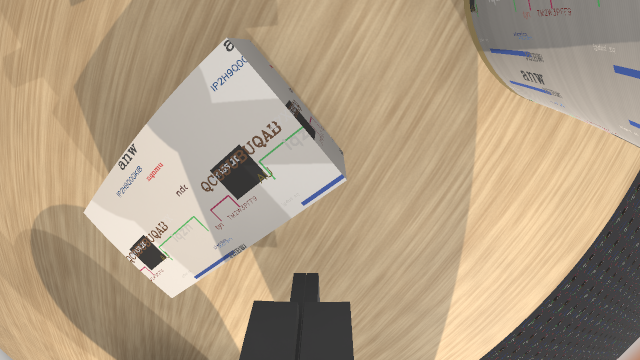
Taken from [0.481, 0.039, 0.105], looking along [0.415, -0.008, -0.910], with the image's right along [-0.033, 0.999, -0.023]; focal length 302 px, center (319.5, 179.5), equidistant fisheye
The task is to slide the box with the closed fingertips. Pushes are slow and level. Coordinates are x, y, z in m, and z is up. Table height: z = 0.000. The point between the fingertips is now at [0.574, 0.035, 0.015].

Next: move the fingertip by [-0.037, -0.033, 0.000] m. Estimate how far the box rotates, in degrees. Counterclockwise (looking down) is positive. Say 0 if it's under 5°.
0
